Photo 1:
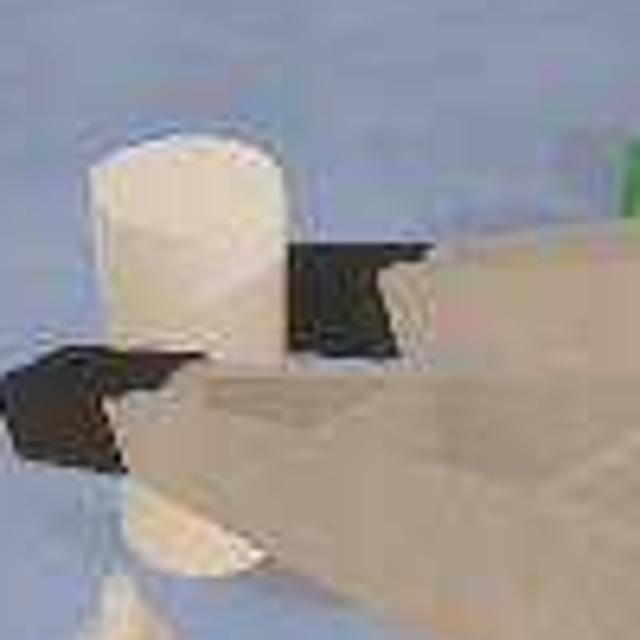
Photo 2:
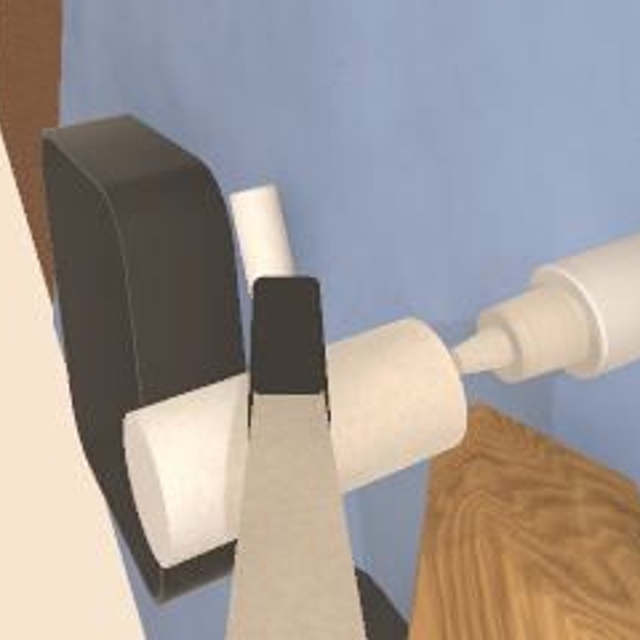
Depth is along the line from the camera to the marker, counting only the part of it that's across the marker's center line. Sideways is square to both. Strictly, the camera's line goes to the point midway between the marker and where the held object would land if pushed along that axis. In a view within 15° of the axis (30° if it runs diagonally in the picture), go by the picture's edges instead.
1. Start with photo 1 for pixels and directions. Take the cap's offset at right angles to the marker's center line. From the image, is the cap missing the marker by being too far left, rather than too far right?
No
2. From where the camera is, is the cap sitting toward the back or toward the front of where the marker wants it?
front
